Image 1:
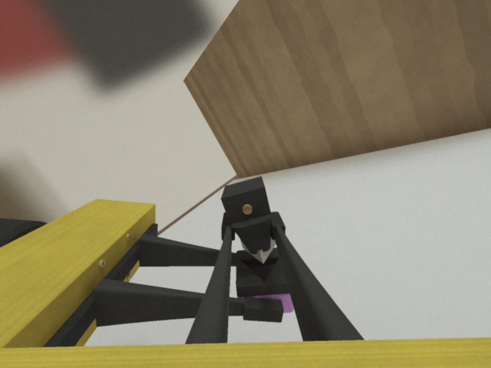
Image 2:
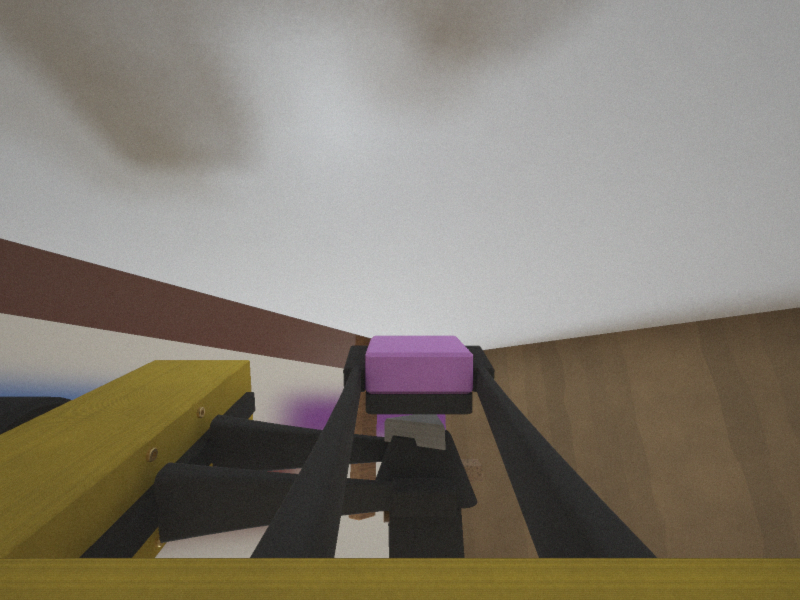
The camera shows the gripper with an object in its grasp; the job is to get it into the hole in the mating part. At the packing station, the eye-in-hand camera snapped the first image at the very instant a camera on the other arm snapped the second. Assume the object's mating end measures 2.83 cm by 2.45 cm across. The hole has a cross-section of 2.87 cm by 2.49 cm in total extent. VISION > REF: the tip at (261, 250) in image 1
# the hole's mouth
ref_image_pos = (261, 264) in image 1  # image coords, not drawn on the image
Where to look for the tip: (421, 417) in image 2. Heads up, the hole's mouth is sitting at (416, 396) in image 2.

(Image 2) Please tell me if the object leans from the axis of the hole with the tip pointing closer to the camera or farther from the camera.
Farther

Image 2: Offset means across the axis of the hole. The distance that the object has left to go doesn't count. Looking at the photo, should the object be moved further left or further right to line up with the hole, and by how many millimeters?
Further left, 2.1 mm

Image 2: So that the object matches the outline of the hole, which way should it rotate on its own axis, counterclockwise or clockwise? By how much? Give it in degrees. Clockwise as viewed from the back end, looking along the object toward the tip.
Counterclockwise, 1.9 deg
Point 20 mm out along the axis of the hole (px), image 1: (260, 239)
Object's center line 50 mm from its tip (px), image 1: (243, 187)
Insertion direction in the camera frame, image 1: [0.07, 0.97, 0.24]
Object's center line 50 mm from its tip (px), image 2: (423, 539)
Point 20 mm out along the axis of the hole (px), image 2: (416, 440)
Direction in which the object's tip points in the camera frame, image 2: [-0.01, -0.99, 0.13]
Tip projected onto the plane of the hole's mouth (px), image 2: (421, 396)
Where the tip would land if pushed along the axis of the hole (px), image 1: (262, 262)
